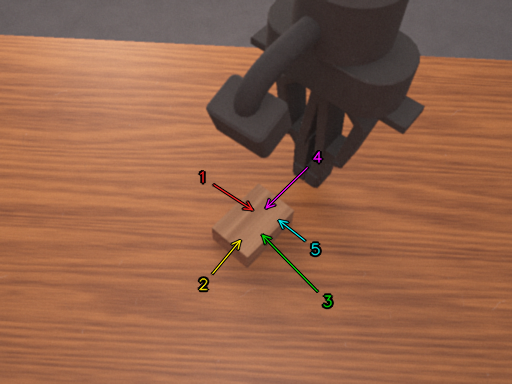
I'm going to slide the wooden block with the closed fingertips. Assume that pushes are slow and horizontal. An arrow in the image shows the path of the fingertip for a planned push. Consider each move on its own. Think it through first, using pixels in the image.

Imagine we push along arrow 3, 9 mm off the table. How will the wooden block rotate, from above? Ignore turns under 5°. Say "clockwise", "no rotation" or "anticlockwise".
Center of mass: (253, 224)
Path: (317, 291) to (262, 235)
The line of the push goes through the center of mass.
That leaves almost no lever to turn it.
Answer: no rotation

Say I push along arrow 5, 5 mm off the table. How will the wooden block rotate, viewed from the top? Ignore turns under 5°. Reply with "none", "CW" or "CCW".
Center of mass: (253, 224)
Path: (304, 240) to (279, 220)
Looking along the push, its line passes 18 mm right of the center of mass.
Pushing on the right turns it counterclockwise.
Answer: CCW
